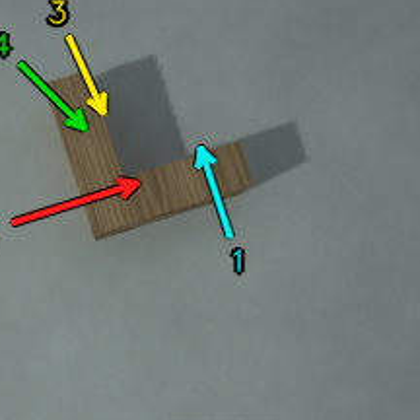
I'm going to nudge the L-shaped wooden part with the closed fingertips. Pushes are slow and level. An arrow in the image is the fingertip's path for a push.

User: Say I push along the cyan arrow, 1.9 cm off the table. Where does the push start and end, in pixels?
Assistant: From (229, 235) to (200, 148)

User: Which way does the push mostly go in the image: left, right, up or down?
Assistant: up

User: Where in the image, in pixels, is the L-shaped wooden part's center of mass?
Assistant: (131, 170)

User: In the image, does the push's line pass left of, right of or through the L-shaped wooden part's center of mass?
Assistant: Right of it

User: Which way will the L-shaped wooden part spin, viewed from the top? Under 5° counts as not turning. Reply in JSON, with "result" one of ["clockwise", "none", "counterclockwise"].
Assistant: {"result": "counterclockwise"}
